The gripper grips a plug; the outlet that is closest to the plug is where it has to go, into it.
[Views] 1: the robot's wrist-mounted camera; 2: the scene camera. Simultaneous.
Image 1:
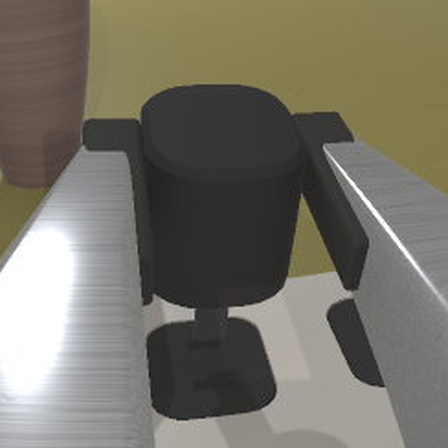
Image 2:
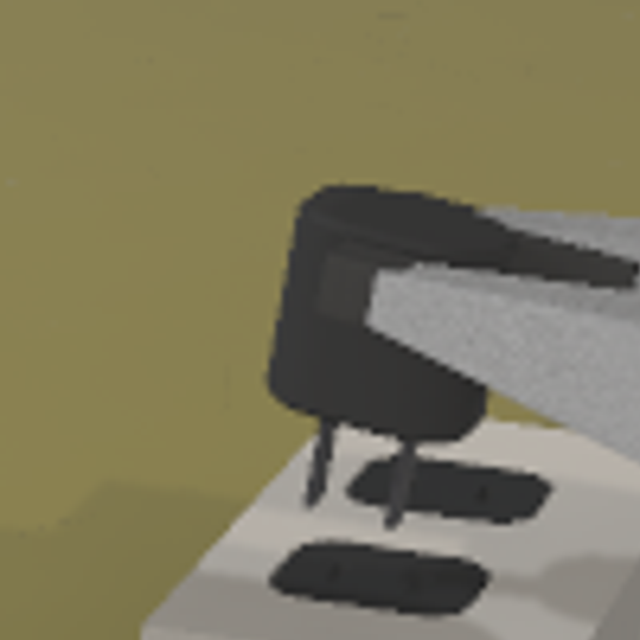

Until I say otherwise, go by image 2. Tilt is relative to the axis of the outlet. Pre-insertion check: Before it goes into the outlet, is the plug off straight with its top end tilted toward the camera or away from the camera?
Its top end is tilted 2° away from the camera.

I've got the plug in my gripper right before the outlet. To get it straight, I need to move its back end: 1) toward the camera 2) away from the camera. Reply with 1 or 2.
1

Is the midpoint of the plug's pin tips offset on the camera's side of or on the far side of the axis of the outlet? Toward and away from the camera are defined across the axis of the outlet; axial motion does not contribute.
Far side

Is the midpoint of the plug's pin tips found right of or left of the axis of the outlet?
Left

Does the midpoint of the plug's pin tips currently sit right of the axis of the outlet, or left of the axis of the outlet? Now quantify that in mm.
Left, 4.6 mm

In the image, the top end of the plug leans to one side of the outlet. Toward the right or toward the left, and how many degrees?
Toward the right, 8°

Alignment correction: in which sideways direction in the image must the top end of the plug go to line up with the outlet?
Left

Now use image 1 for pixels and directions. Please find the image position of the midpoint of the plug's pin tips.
[204, 316]

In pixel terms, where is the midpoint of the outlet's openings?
[208, 363]

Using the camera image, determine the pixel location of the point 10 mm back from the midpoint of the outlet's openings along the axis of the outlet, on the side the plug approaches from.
[207, 328]

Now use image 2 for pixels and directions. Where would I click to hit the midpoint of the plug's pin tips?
[352, 514]

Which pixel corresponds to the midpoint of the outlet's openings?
[380, 577]

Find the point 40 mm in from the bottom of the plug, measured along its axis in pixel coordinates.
[402, 262]

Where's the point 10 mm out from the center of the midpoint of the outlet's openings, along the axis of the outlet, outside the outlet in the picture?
[383, 515]

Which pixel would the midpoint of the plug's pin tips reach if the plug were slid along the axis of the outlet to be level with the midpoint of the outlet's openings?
[350, 572]

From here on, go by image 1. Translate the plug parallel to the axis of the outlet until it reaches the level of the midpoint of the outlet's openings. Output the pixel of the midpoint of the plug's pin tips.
[205, 349]
